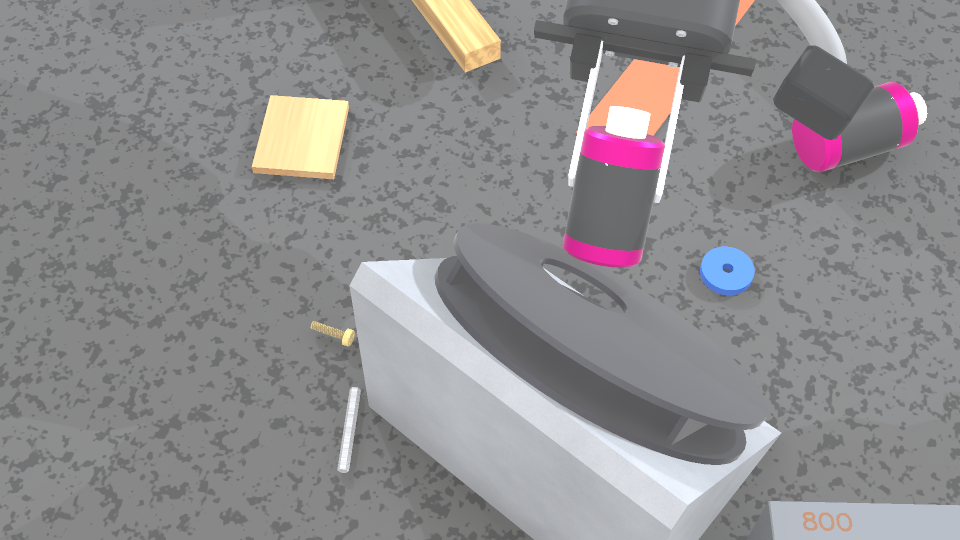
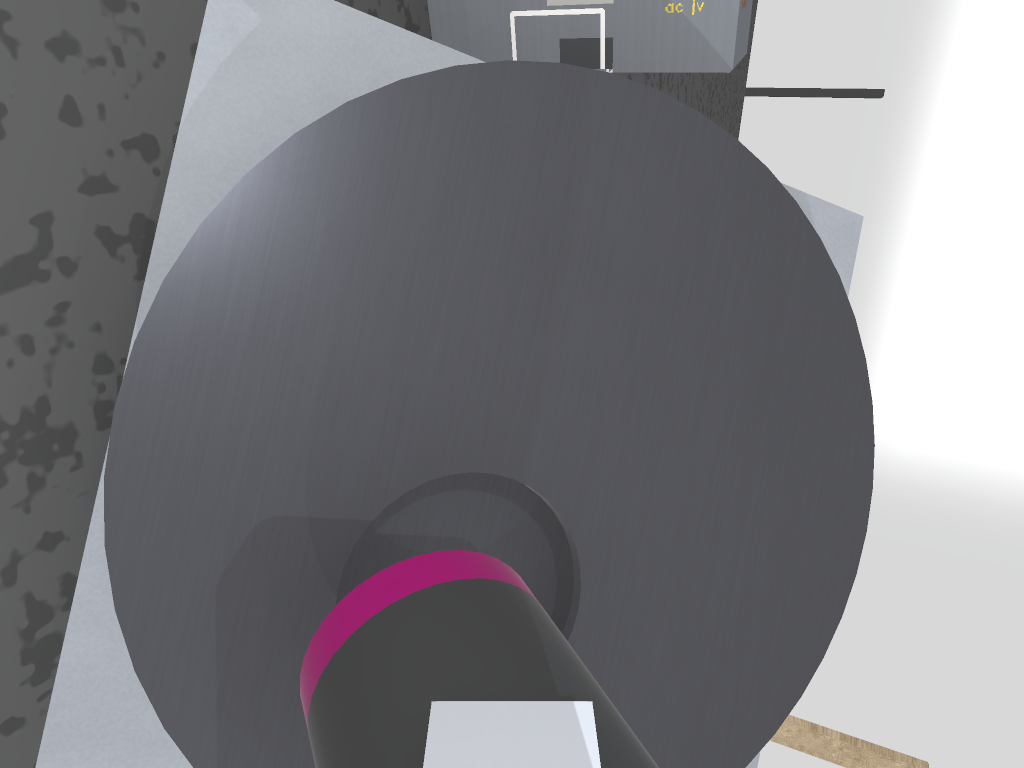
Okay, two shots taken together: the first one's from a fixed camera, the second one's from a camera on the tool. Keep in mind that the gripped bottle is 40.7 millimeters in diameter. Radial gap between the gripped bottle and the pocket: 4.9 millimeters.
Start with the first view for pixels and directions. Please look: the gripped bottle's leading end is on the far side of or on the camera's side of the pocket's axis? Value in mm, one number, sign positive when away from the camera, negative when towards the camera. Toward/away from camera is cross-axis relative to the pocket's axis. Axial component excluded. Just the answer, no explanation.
13
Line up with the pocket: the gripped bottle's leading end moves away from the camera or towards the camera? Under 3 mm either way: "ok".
Towards
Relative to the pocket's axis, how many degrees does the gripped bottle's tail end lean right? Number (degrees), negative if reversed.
-19
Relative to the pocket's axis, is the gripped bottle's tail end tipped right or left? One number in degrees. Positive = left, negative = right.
19
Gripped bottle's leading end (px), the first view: (600, 256)
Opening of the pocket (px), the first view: (584, 285)
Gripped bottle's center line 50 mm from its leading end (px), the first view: (620, 161)
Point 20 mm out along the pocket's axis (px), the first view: (604, 251)
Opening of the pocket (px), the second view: (466, 599)
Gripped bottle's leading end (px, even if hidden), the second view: (421, 646)
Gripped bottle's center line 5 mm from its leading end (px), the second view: (430, 667)
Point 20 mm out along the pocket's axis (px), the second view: (502, 640)
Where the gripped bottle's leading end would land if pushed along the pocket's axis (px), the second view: (402, 614)
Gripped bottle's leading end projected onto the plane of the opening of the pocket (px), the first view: (586, 280)
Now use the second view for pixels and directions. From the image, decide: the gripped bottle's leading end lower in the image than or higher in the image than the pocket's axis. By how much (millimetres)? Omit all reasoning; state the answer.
Lower, 1 mm
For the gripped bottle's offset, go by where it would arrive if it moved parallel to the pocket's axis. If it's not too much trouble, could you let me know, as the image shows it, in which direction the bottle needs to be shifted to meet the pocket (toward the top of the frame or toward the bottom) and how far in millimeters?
Toward the top of the frame, 1 mm
